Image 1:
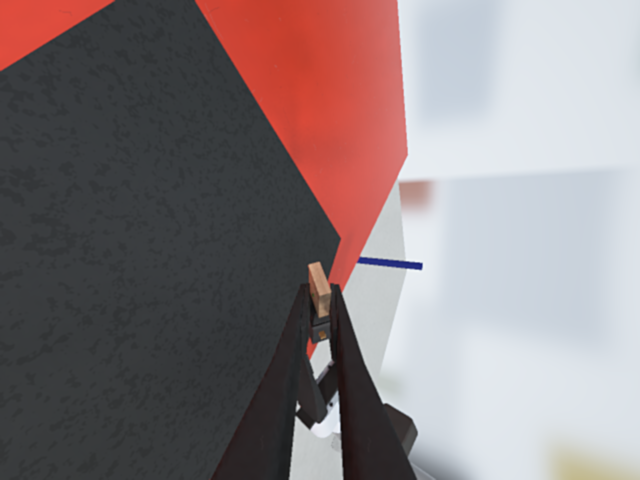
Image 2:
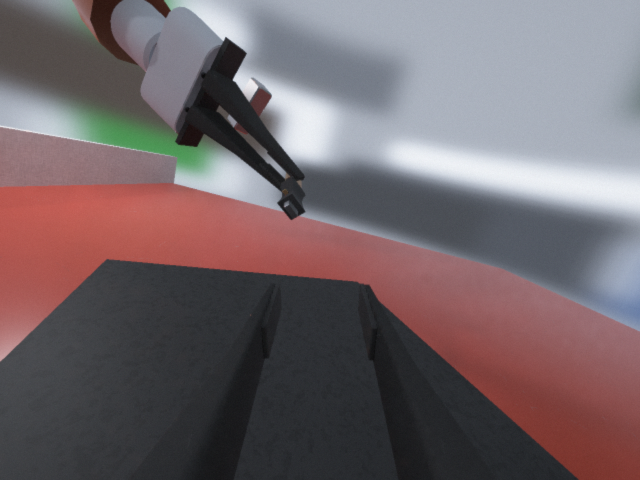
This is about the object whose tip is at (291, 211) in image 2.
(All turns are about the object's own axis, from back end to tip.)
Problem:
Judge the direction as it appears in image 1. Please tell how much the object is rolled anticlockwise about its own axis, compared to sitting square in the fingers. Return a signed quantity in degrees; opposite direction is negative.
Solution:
19

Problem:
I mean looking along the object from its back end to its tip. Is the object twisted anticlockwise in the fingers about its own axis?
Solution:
yes

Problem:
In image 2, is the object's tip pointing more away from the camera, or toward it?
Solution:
toward
